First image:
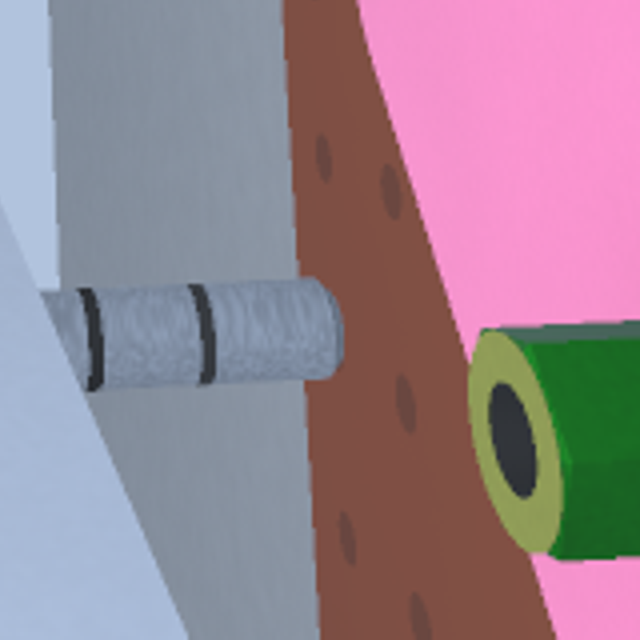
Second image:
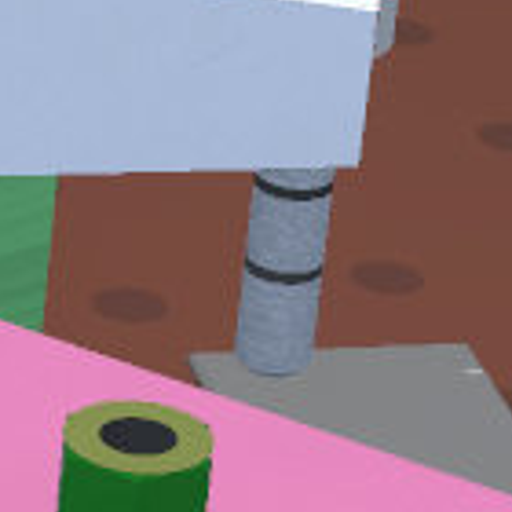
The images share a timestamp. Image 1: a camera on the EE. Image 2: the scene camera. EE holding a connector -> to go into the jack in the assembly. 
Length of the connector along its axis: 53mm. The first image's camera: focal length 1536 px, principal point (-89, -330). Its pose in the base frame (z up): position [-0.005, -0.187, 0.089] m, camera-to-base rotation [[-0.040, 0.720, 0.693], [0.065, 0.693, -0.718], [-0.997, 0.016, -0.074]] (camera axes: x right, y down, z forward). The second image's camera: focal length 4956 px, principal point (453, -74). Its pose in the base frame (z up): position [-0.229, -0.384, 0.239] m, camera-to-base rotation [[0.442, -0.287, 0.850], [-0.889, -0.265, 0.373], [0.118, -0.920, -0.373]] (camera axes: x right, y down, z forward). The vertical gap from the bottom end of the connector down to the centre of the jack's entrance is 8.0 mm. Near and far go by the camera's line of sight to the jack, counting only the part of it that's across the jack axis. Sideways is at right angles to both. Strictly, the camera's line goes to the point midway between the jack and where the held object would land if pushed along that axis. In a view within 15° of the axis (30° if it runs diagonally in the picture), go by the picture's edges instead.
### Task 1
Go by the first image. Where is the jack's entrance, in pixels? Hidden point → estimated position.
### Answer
(512, 439)
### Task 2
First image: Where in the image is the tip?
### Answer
(333, 327)
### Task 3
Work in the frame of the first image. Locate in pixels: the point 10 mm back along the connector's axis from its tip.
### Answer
(189, 334)
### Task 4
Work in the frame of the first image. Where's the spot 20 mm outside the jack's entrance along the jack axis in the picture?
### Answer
(198, 456)
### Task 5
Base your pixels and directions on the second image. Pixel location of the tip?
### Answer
(271, 365)
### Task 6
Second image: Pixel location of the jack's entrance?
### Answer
(138, 436)
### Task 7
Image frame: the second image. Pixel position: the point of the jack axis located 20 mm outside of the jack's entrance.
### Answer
(161, 218)
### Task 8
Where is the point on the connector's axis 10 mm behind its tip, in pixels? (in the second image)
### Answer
(284, 255)
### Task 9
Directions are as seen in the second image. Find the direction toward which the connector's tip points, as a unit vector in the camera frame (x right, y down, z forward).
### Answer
[-0.12, 0.92, 0.37]
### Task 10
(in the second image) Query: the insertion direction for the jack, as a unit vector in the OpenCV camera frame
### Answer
[-0.12, 0.92, 0.37]
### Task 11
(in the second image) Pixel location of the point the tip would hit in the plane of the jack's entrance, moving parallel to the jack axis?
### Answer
(261, 451)
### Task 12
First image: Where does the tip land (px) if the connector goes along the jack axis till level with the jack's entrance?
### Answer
(446, 321)
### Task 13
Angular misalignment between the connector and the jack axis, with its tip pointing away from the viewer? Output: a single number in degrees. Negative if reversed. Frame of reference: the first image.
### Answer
0
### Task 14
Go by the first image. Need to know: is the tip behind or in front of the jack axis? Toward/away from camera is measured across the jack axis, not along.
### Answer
Behind
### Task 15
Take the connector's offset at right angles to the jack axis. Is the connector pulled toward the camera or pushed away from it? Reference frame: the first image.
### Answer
pushed
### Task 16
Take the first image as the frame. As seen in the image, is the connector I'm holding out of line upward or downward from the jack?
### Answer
upward
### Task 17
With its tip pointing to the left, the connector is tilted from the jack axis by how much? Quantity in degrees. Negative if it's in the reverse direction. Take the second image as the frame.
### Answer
0
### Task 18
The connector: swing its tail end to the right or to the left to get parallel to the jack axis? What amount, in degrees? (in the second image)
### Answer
0 deg
